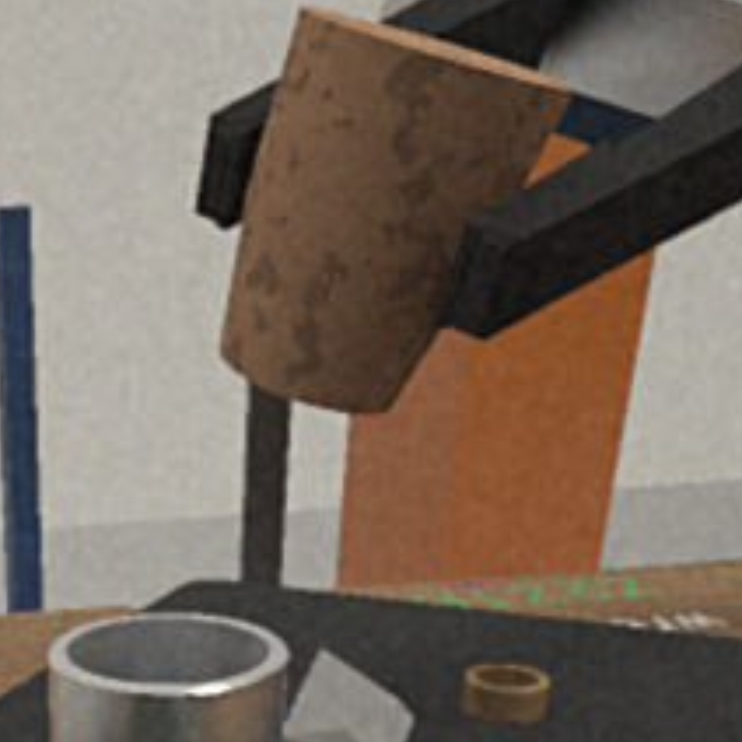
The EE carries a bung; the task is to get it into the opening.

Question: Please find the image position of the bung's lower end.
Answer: (305, 374)
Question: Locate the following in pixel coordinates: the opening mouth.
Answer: (166, 648)
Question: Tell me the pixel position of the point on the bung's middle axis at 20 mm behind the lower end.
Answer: (362, 230)
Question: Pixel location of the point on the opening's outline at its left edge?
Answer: (66, 647)
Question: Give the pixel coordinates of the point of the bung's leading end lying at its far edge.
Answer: (307, 349)
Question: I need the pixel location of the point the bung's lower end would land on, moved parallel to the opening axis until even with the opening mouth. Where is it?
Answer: (287, 651)
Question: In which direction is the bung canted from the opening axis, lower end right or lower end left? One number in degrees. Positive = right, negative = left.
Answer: -18
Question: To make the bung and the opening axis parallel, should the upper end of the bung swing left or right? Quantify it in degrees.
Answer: 18 deg left
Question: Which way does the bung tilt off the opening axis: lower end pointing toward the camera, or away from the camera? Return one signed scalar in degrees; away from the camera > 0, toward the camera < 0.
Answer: 11
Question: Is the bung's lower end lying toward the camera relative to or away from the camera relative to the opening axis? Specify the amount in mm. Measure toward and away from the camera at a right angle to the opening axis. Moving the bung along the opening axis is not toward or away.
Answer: 0.2 mm toward
